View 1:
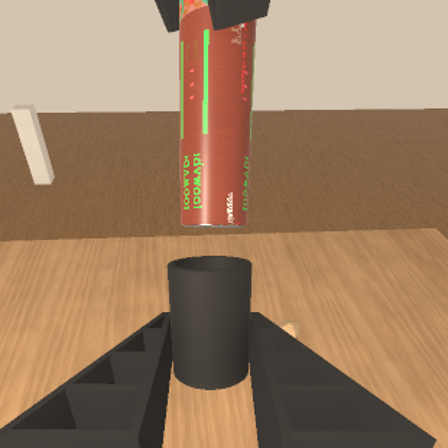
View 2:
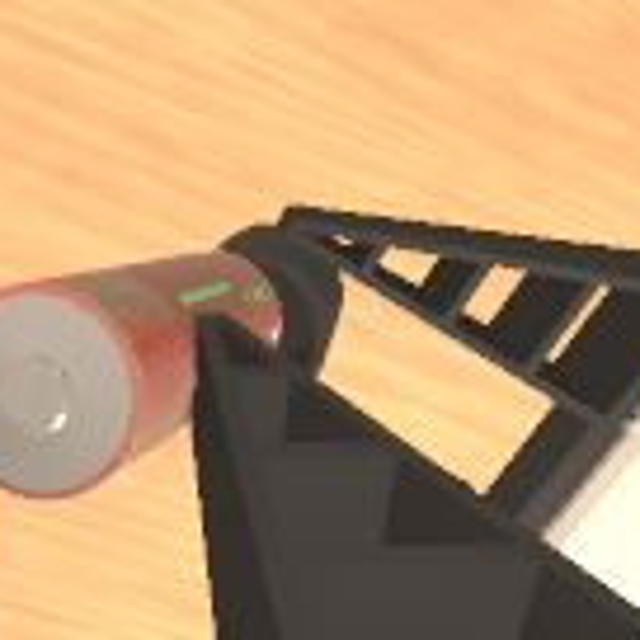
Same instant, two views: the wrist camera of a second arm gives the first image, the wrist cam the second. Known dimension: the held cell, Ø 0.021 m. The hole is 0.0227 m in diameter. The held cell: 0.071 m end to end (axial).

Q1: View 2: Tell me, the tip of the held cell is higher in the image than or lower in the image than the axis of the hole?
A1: higher
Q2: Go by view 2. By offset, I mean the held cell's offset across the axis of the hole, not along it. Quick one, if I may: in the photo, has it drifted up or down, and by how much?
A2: Up, 4 mm
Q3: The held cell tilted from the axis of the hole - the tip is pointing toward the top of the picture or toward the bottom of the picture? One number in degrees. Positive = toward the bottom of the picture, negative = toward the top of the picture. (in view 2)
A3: 5
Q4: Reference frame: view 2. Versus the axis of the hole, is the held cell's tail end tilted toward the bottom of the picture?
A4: no
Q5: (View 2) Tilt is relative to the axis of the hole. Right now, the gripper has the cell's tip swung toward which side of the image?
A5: Right
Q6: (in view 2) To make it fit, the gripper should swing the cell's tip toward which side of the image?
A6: Left
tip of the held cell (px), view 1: [213, 226]
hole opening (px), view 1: [209, 262]
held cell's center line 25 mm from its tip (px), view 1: [215, 137]
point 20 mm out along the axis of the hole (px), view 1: [208, 193]
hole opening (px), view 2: [243, 334]
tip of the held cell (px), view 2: [212, 321]
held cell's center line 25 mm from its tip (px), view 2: [166, 340]
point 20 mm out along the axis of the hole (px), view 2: [225, 361]
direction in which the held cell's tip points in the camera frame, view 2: [0.33, -0.23, 0.92]
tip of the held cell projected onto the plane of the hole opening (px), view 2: [222, 309]
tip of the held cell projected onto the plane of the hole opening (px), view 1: [214, 259]
